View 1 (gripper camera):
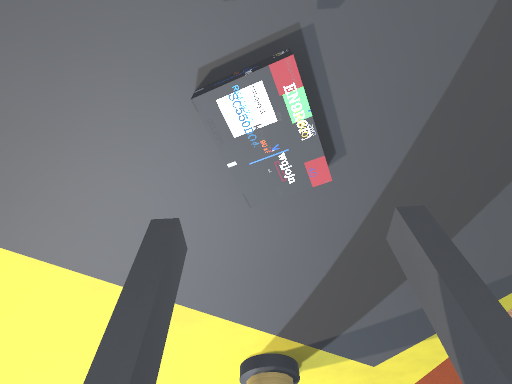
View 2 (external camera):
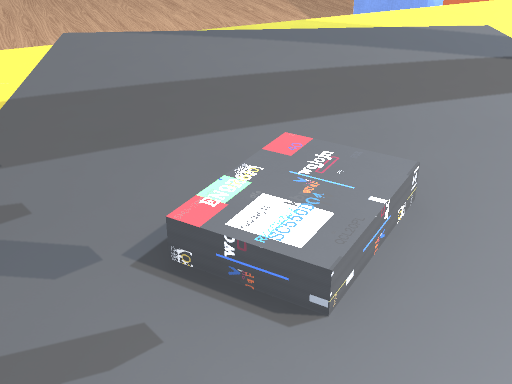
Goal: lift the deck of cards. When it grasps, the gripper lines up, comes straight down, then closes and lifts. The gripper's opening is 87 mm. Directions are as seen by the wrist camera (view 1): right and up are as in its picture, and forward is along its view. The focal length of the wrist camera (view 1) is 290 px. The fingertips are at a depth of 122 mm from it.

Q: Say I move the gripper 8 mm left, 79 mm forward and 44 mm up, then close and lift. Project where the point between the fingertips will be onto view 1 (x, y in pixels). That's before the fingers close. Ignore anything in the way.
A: [262, 149]

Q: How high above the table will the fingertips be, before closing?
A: 22 mm

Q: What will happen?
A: The fingers miss it, and close on air.

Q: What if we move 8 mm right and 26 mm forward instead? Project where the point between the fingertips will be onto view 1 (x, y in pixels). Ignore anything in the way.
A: [297, 221]

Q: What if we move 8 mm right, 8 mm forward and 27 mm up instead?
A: [301, 164]

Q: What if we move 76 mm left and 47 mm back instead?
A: [13, 249]

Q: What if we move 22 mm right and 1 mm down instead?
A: [337, 231]

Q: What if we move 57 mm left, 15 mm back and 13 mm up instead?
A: [136, 198]

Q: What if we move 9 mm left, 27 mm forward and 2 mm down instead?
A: [263, 224]

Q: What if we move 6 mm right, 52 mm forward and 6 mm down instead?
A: [287, 227]
